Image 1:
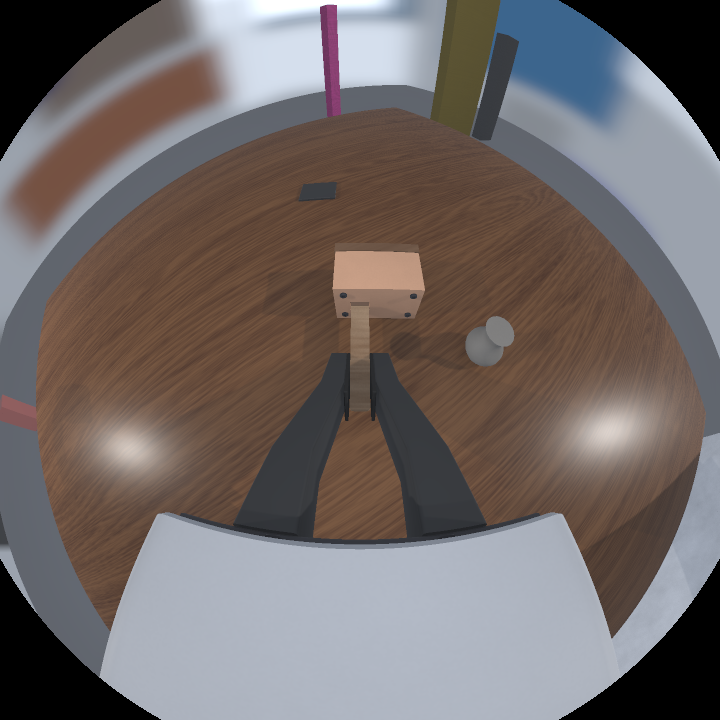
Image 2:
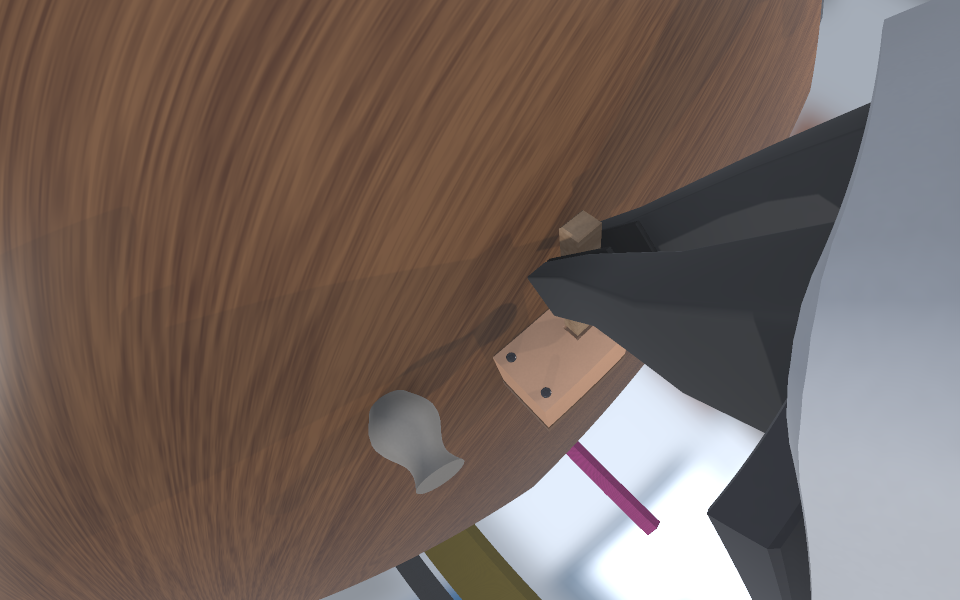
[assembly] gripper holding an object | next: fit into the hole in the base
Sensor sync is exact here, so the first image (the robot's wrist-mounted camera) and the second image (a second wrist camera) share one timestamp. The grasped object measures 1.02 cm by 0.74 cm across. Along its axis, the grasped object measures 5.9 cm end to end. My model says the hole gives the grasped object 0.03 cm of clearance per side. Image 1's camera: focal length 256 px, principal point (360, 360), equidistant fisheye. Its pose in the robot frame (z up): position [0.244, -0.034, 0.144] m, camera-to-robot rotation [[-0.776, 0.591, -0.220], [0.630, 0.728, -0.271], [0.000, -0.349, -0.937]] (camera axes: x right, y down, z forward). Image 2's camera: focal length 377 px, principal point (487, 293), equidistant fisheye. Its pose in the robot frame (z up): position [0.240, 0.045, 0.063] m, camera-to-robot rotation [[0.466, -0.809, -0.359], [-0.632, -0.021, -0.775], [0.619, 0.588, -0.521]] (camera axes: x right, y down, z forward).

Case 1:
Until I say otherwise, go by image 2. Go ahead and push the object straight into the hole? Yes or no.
Yes. It's lined up and straight, so guide it straight in.
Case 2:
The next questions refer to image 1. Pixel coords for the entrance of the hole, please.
(360, 305)
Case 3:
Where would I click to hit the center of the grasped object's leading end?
(360, 308)
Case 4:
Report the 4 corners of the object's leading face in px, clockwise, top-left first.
(352, 305), (367, 305), (367, 311), (352, 311)
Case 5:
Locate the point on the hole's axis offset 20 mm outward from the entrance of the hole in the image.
(360, 336)
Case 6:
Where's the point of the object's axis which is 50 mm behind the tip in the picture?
(359, 392)
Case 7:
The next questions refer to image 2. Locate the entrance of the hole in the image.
(579, 324)
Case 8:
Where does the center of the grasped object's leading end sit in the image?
(579, 322)
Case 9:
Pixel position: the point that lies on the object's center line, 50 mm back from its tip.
(580, 245)
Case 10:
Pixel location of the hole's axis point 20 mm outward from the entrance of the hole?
(580, 300)
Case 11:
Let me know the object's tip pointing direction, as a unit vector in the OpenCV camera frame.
[0.20, 0.53, 0.83]
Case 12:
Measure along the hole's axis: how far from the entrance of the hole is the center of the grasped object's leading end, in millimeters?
1.8 mm
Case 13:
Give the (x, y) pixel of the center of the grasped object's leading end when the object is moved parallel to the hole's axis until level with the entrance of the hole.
(579, 324)
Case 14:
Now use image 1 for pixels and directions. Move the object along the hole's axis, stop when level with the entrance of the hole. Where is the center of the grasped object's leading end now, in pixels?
(360, 305)
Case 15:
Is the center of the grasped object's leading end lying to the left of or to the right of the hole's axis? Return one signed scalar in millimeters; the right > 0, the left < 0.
0.0
